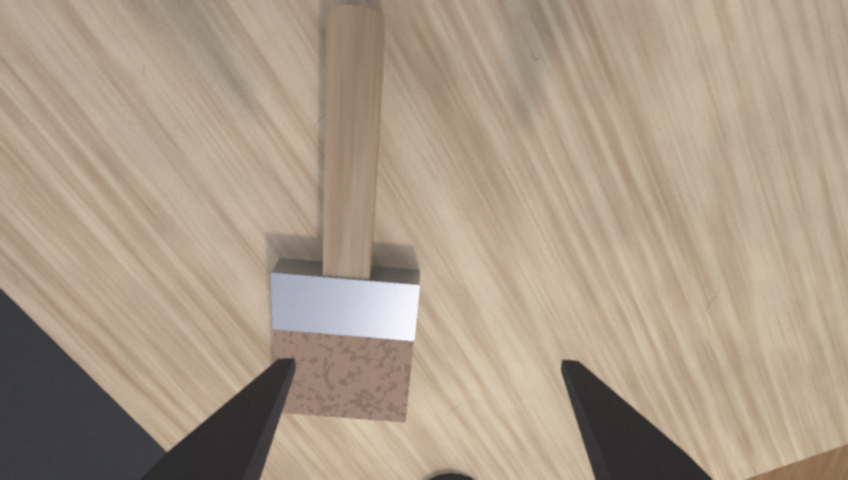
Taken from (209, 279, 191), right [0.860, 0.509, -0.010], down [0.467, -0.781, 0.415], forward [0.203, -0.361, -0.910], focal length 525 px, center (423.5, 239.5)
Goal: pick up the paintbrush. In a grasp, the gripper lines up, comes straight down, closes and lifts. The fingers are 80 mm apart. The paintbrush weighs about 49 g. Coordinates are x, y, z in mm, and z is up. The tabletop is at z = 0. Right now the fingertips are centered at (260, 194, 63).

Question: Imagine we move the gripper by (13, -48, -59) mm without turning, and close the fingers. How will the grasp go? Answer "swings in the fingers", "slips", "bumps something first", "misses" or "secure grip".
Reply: bumps something first

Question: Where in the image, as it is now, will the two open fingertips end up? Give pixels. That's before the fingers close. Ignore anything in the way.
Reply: (307, 366) and (488, 368)
